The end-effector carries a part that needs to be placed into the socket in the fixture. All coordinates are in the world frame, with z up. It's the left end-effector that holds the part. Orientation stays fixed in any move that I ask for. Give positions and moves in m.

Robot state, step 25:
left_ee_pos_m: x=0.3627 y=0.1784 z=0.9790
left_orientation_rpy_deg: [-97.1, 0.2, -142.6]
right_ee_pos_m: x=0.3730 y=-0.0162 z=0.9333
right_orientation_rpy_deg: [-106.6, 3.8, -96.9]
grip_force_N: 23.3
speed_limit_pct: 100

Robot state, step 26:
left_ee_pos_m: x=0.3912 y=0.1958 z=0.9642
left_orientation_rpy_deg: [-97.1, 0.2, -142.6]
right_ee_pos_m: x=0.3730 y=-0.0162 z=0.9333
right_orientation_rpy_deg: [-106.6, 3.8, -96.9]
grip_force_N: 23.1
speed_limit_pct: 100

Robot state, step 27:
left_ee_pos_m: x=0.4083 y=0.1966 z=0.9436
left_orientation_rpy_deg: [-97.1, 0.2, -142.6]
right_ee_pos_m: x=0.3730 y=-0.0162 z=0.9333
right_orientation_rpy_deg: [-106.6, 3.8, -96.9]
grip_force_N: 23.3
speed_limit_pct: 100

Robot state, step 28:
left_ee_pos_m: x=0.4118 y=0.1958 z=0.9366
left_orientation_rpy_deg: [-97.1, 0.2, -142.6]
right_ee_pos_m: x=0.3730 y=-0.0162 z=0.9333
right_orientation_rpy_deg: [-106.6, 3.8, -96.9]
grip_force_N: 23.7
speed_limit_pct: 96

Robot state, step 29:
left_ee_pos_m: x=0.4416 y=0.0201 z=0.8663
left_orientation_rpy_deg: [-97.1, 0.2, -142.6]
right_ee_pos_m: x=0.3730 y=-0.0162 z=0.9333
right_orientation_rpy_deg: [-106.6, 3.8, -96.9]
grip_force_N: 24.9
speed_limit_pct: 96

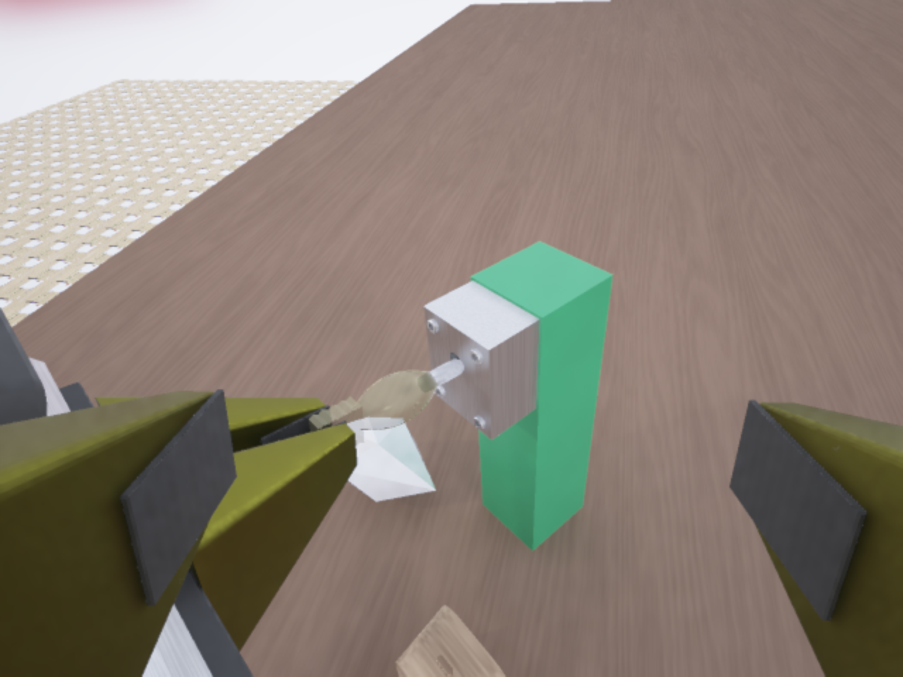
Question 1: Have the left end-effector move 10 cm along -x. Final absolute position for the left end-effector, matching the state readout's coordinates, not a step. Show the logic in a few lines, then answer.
Now at x=0.4416 y=0.0201 z=0.8663
Move by x=-0.1000 y=0.0000 z=0.0000
x: 0.4416 - 0.1000 = 0.3416
y: 0.0201 + 0.0000 = 0.0201
z: 0.8663 + 0.0000 = 0.8663
Answer: x=0.3416 y=0.0201 z=0.8663

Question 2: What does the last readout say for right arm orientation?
[-106.6, 3.8, -96.9]
